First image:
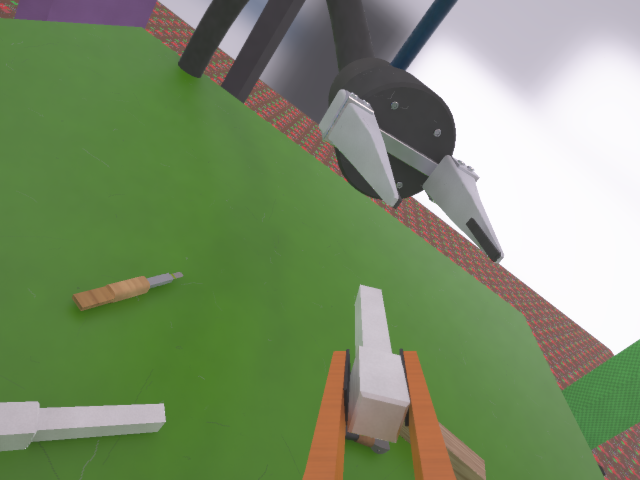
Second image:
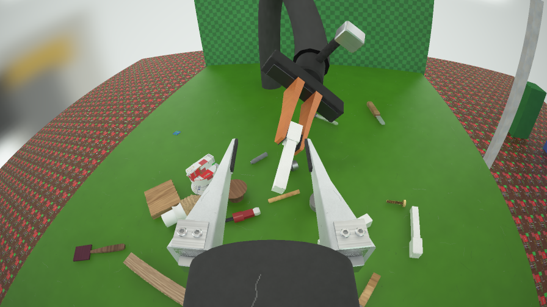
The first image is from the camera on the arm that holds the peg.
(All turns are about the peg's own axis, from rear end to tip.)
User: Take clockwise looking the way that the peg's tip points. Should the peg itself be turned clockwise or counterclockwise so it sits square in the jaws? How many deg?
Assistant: Counterclockwise, 17 degrees
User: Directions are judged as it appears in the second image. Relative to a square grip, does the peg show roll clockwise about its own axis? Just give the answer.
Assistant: No
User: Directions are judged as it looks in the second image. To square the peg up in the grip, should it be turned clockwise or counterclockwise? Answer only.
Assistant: Clockwise
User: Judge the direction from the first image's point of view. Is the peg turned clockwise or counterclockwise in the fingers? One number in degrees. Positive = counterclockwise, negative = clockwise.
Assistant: -17
